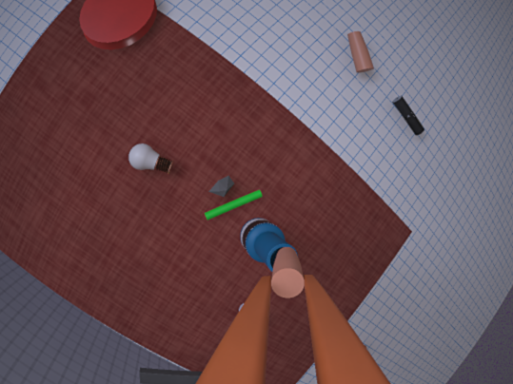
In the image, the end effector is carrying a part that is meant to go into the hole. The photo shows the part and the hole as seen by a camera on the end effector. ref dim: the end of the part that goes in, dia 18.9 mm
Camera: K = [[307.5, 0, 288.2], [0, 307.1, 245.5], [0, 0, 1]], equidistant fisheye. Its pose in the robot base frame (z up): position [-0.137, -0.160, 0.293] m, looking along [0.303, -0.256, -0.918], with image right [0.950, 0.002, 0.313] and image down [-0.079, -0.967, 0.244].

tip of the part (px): (286, 256)
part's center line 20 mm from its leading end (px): (287, 267)
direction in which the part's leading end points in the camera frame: [-0.02, -0.33, 0.94]
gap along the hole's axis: 2 mm
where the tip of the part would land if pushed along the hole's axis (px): (285, 255)

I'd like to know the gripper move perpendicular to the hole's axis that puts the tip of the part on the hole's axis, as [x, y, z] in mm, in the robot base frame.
[-2.3, -3.0, 0.0]

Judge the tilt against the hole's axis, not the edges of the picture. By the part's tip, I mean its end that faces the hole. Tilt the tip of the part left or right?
Left

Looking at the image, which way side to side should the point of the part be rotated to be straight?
Left

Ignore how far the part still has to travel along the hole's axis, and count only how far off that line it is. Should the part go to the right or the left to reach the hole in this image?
The left

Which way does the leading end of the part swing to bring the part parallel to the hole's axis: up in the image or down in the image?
down

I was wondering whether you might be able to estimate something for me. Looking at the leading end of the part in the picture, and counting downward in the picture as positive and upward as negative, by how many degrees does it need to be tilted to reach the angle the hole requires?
+4°

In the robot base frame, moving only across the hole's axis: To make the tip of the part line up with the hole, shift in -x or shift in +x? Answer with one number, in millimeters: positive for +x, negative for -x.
-2

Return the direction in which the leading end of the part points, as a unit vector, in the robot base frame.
[0.30, 0.08, -0.95]

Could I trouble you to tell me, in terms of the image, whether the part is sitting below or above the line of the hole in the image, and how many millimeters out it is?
Above, 3 mm

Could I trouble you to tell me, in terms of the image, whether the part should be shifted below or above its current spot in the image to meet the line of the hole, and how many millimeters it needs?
Below, 3 mm
